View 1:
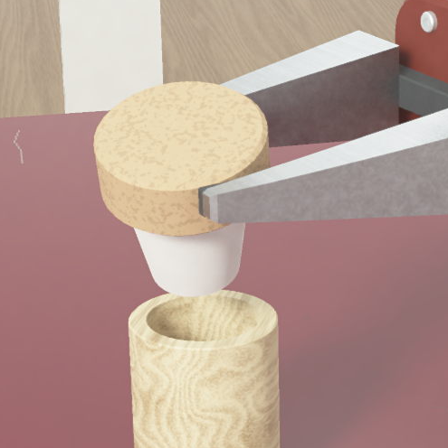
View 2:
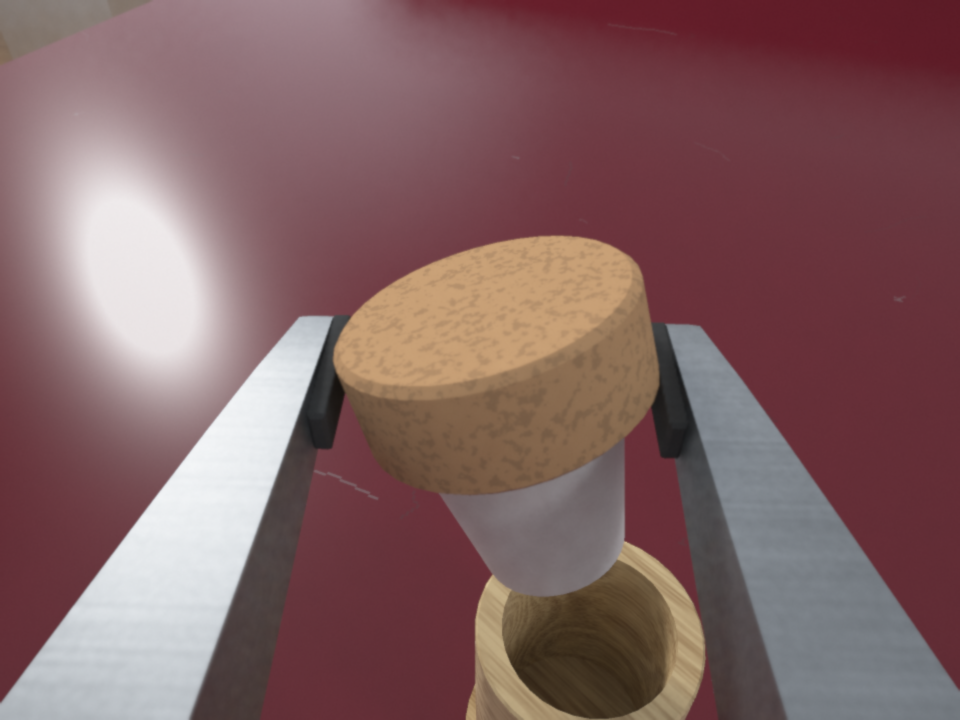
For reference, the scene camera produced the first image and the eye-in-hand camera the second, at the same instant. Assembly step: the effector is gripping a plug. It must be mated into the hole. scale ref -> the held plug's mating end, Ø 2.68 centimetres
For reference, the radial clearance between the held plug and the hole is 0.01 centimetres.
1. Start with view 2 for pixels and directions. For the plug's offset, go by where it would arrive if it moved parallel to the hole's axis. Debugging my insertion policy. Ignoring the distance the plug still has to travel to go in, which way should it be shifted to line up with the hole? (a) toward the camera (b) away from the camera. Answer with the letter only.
a
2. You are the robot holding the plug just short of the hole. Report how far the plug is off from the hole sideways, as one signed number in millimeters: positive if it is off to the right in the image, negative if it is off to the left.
-7 mm
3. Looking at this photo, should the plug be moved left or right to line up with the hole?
It should be moved right.
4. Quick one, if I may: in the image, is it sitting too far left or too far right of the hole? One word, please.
left
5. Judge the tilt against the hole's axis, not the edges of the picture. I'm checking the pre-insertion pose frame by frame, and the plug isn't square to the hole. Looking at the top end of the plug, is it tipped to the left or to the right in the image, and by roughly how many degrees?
To the left, about 18.2°
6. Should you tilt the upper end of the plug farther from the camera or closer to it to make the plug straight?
closer
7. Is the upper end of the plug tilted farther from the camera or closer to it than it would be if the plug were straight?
farther
